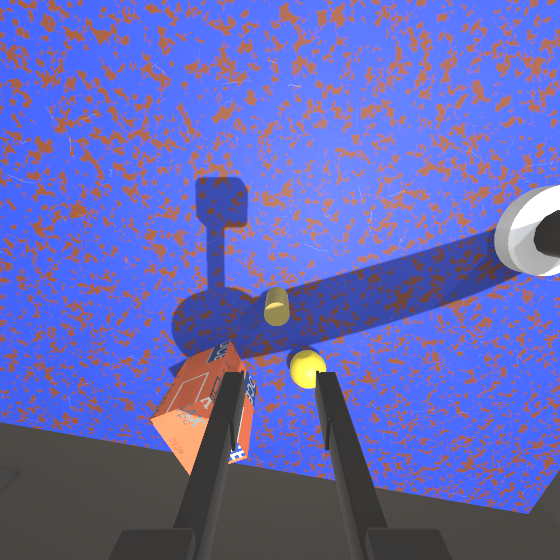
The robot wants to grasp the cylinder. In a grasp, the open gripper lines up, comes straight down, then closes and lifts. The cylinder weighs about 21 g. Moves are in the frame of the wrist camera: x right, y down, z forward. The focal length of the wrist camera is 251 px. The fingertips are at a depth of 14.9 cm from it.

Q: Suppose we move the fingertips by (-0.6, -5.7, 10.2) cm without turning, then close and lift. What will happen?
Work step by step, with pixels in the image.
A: Open fingertips: (253, 284) and (295, 284)
Their height above the table: 2.9 cm
Way in: clear.
Between the pads: nothing. They close 0.2 cm to the side of it.
Answer: The fingers miss it, and close on air.

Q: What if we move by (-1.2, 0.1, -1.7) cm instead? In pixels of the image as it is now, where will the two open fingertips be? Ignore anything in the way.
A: (217, 398) and (297, 397)

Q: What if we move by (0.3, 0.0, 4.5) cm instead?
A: (256, 359) and (311, 359)

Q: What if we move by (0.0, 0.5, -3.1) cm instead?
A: (235, 421) and (324, 421)

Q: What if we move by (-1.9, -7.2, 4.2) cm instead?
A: (227, 265) and (282, 265)

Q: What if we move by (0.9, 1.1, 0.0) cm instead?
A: (260, 401) and (331, 401)

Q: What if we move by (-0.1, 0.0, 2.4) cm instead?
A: (248, 368) and (309, 368)

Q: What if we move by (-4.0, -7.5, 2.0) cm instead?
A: (189, 259) and (251, 259)

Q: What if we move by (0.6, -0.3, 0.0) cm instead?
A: (254, 377) and (324, 377)
